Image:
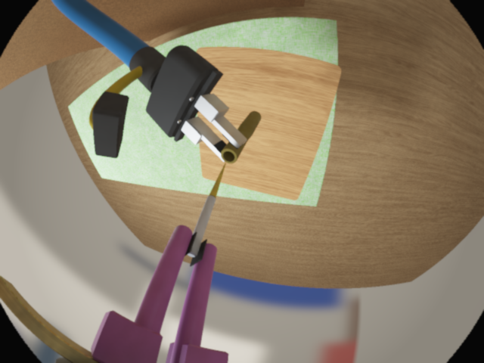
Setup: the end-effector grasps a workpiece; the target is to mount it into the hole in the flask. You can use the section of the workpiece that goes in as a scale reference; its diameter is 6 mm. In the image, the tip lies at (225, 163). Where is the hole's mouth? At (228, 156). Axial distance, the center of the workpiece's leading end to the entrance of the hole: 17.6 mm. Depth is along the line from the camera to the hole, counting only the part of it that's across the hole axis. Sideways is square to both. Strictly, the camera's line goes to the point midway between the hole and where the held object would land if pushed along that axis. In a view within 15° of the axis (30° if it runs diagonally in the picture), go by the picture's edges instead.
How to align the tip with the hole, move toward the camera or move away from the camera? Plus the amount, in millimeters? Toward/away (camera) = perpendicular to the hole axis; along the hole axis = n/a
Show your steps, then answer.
Tip at (225, 163), hole at (228, 156)
Gap along the axis ≈ 17.6 mm
Pushed straight in, it lands at (231, 153)
Its miss has a component of 3.9 px toward the camera
Scale that way ≈ 0.78 px/mm
Offset = 3.9 / 0.78 = 5.0 mm
So: 5.0 mm away
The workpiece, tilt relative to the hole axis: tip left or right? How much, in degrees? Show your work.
Tip at (225, 163)
50 mm back along its center line: (209, 203)
If it were straight, that would be at (201, 202)
The difference has a component of 7.4 px right
At about 1.39 px/mm, that's 7.4 / 1.39 = 5.3 mm
Its back end leans asin(5.3 / 50) = 6° that way, so its tip points left
So: 6° left
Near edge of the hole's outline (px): (231, 152)
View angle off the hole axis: 38°
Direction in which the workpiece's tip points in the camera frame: [0.14, -0.64, 0.75]
